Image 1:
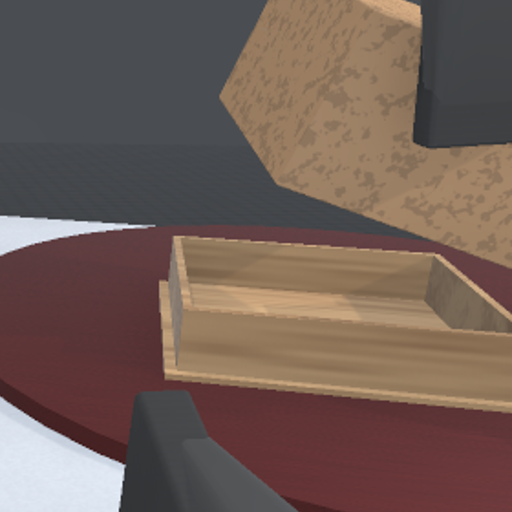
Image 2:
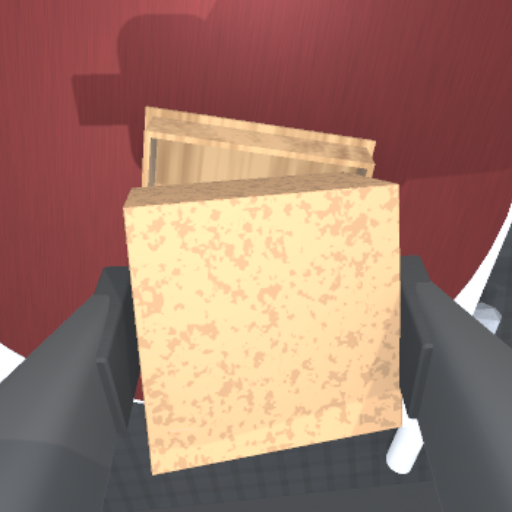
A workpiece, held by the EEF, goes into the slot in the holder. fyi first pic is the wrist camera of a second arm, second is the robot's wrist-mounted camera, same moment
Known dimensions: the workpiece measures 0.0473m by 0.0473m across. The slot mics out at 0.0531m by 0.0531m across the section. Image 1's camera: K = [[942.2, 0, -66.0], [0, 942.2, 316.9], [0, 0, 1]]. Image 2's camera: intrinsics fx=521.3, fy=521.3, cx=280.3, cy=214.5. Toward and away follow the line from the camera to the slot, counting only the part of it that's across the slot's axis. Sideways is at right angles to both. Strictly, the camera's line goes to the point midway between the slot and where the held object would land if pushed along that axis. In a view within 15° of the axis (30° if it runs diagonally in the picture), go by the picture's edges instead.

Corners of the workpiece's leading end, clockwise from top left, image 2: x=131, y=187, x=342, y=171, x=349, y=362, x=153, y=393
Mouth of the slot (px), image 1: x=325, y=278
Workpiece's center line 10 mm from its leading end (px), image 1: x=388, y=129
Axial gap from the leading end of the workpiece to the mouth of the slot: 19.9 mm
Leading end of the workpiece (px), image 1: x=358, y=177
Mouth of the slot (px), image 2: x=246, y=246

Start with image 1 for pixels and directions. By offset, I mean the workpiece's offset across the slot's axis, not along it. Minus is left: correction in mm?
-2.9 mm

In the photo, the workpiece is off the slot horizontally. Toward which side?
The right side
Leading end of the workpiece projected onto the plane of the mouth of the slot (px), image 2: x=250, y=237

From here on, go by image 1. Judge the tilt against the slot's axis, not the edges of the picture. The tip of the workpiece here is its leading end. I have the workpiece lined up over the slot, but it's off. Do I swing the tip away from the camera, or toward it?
Toward the camera.

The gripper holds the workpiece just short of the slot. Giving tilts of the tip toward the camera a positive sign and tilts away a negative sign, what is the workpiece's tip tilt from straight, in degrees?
-4°

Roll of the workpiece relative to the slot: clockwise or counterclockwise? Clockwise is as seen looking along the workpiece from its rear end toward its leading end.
Counterclockwise
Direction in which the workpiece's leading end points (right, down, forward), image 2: [-0.23, -0.16, 0.96]
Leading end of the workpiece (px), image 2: x=248, y=281
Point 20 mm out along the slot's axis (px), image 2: x=244, y=291
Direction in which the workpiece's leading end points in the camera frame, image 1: [-0.32, 0.81, 0.49]
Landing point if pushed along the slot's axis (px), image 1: x=341, y=280

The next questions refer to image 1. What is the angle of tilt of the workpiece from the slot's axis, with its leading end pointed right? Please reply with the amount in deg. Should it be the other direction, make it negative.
-21
